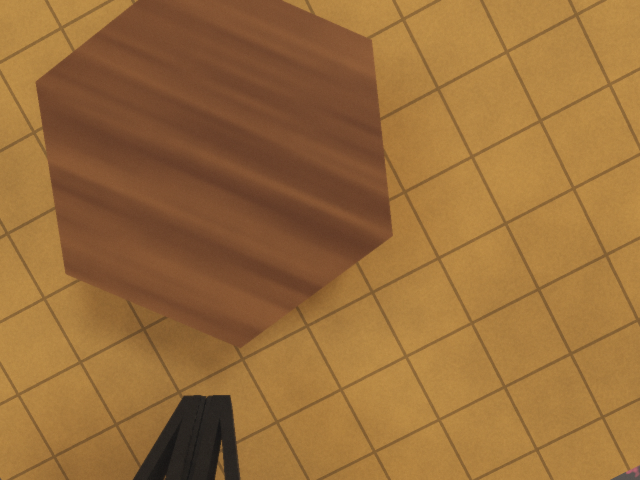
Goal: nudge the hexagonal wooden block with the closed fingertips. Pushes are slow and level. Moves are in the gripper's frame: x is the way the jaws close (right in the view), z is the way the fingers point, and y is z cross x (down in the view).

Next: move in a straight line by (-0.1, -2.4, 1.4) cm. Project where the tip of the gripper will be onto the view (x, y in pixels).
(200, 271)

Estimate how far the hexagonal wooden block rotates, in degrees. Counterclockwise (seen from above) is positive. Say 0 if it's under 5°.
0

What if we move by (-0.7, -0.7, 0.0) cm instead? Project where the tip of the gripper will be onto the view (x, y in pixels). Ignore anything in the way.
(167, 379)
